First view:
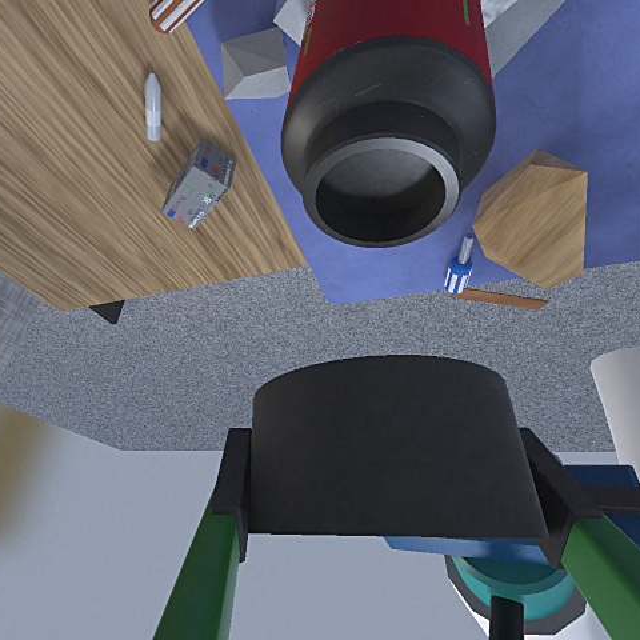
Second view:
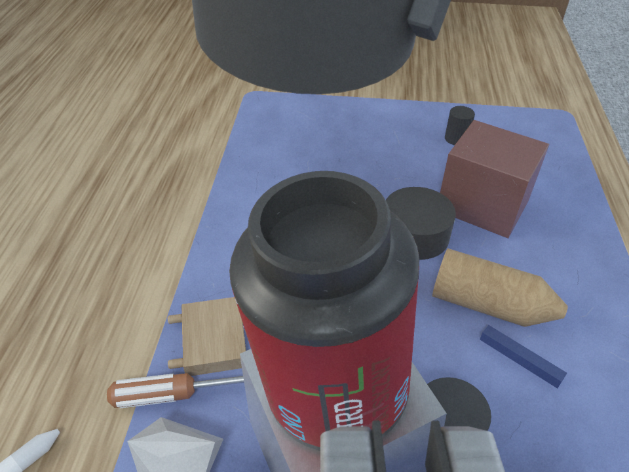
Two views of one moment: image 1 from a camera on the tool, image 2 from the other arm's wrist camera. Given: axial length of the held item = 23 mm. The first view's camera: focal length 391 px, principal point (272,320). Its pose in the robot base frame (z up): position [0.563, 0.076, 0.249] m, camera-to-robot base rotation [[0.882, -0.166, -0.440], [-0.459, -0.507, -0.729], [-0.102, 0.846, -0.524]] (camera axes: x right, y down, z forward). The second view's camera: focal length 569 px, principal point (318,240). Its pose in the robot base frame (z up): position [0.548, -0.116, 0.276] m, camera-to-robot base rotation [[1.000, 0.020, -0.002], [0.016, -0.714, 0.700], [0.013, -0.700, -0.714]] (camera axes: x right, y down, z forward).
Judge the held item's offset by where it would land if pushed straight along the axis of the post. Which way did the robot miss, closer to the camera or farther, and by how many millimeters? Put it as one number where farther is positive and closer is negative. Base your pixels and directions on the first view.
-3 mm
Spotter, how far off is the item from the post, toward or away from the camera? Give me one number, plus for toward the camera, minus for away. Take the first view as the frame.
+3 mm
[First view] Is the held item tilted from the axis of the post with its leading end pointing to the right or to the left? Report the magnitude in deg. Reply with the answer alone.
Left, 8.8°
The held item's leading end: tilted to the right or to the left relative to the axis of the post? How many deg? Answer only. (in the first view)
Left, 8.8°
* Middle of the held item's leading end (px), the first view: (371,401)
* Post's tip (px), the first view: (377,202)
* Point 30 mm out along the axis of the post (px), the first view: (372,297)
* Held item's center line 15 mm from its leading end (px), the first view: (380,482)
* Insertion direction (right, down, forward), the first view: [0.16, -0.88, 0.45]
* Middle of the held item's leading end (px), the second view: (305,28)
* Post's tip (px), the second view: (318,216)
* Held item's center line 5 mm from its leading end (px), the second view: (307,6)
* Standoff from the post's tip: 56 mm
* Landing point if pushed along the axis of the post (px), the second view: (324,210)
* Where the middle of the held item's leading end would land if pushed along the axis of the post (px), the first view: (382,194)
